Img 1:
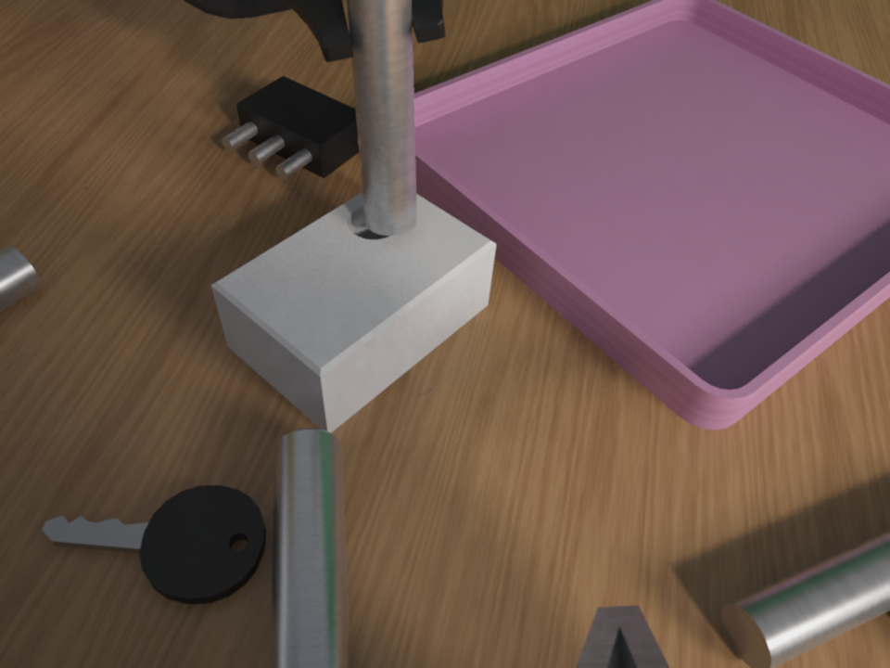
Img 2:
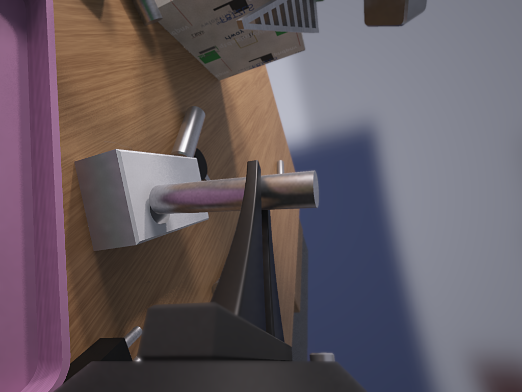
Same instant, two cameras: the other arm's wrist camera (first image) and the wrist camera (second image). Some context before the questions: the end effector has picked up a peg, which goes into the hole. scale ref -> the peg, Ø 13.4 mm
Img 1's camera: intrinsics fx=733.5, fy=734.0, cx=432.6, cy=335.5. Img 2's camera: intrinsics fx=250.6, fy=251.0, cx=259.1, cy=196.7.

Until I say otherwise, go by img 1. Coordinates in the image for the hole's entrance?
(374, 221)
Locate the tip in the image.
(391, 220)
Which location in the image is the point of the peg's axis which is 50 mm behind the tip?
(380, 20)
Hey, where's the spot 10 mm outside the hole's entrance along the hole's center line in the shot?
(373, 191)
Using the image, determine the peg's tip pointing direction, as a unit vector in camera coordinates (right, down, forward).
[0.01, 0.73, 0.68]
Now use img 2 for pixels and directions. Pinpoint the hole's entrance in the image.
(160, 209)
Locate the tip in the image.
(160, 199)
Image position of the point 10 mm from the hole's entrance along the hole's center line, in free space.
(178, 206)
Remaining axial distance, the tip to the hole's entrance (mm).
2.3 mm
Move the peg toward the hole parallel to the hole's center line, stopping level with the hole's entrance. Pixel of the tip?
(156, 200)
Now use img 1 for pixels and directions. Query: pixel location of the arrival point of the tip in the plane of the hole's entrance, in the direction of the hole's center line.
(391, 227)
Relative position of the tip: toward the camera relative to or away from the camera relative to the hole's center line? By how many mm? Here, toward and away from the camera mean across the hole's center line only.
toward, 2.2 mm
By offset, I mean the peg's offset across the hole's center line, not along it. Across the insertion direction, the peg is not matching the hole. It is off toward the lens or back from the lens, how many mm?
Toward the lens, 2.2 mm.
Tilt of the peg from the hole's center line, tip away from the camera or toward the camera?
toward
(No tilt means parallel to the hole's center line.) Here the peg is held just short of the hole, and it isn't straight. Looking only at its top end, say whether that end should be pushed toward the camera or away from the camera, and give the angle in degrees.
Toward the camera, 7.0°
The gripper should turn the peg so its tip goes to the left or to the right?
So the tip goes to the left.
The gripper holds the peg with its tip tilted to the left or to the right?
The tip is tilted to the right.
